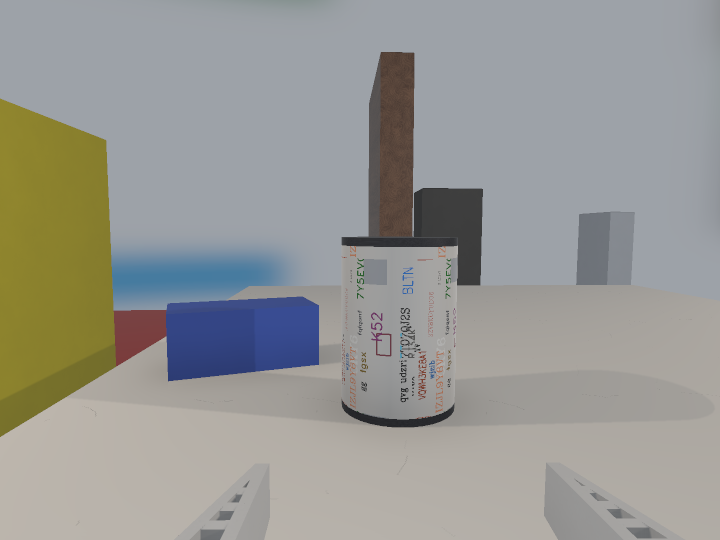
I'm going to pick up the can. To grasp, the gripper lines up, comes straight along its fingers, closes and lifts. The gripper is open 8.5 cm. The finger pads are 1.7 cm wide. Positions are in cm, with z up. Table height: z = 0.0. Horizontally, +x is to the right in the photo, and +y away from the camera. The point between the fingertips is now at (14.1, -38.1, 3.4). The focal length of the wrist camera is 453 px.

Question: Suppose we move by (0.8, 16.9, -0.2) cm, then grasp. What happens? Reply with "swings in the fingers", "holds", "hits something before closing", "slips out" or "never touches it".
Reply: holds
